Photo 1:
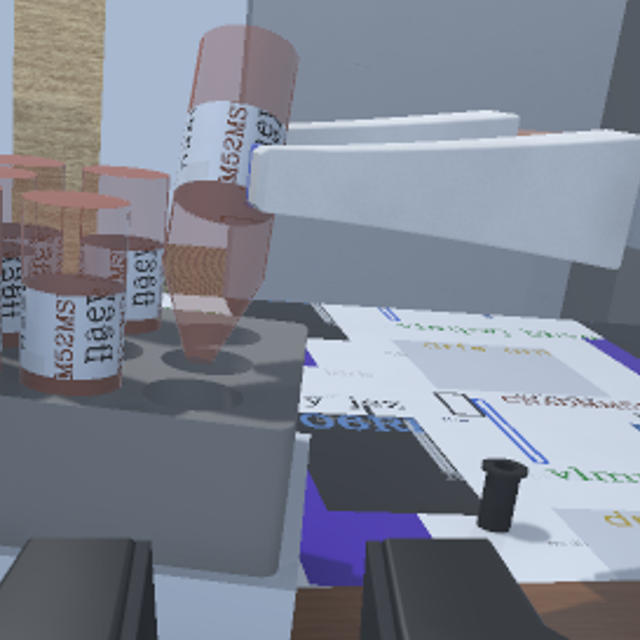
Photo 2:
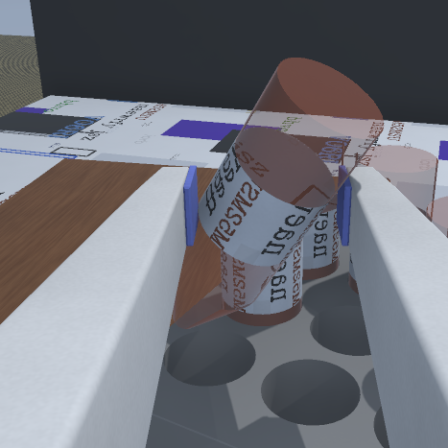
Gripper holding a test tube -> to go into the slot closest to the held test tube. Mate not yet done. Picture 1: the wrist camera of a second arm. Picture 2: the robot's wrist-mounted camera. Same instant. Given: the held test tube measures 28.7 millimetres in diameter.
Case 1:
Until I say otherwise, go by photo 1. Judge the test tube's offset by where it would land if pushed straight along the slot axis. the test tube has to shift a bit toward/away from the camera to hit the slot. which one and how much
away, 8.2 mm
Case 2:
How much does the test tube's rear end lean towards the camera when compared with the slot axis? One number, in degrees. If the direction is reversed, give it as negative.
-31
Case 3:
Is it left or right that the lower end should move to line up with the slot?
Left
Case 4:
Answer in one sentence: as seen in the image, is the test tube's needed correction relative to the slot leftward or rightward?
Its needed correction is leftward.
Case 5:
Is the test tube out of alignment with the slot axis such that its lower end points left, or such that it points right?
Left
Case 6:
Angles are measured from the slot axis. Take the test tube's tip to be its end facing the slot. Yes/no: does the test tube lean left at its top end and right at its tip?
no
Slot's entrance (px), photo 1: (192, 394)
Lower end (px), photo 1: (198, 360)
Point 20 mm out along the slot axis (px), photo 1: (198, 325)
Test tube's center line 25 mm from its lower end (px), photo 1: (212, 274)
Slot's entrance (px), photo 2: (209, 355)
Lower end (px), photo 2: (183, 319)
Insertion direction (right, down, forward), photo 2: [0.00, 0.92, 0.39]
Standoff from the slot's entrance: 12.3 mm
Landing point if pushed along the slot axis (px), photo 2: (185, 351)
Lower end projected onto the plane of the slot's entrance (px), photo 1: (195, 403)
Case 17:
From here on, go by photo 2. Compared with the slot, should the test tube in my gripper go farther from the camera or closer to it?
It should go closer to the camera.
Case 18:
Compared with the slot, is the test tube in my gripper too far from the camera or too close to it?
It's too far from the camera.
